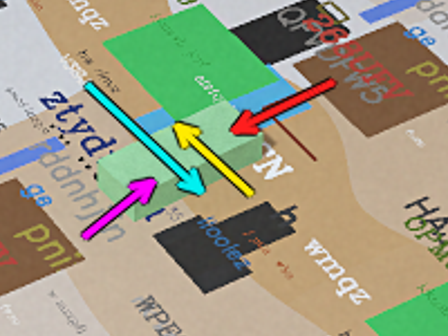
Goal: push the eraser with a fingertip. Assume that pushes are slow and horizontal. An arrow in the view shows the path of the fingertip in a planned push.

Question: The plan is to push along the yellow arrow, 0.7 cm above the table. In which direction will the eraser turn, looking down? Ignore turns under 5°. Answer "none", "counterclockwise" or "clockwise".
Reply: counterclockwise
